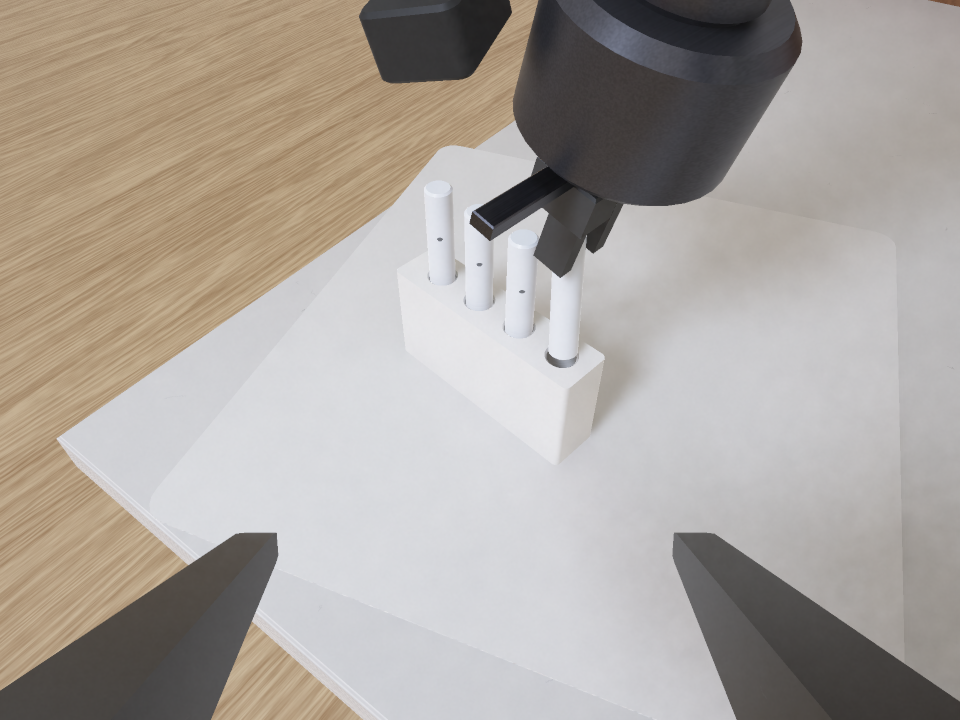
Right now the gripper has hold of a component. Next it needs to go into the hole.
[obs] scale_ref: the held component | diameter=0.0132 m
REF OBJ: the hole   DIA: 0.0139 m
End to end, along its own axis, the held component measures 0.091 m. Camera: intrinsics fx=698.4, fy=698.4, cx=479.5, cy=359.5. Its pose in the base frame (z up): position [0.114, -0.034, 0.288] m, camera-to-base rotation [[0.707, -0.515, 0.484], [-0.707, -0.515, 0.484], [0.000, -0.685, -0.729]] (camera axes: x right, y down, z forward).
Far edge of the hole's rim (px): (563, 344)

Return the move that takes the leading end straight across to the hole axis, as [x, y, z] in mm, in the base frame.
[-1.0, -0.1, 0.0]
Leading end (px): (563, 352)
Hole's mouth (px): (561, 355)
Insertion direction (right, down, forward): [0.00, 0.68, 0.73]

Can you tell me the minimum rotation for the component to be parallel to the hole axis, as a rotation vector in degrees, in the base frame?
[7, -5, 0]

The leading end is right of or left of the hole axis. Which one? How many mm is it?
Right, 0.5 mm

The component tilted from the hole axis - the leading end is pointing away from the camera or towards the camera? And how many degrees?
Towards, 8 degrees

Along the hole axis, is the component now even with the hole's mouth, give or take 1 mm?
Yes
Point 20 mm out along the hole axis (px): (565, 323)

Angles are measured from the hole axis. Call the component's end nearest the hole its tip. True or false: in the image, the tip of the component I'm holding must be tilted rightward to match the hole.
False

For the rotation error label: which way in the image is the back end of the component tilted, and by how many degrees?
Left, 3°

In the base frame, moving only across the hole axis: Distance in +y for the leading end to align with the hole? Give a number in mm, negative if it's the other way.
-0.1
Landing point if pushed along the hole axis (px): (562, 354)
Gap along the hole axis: 1.0 mm
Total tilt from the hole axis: 9 degrees
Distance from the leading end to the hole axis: 1.0 mm
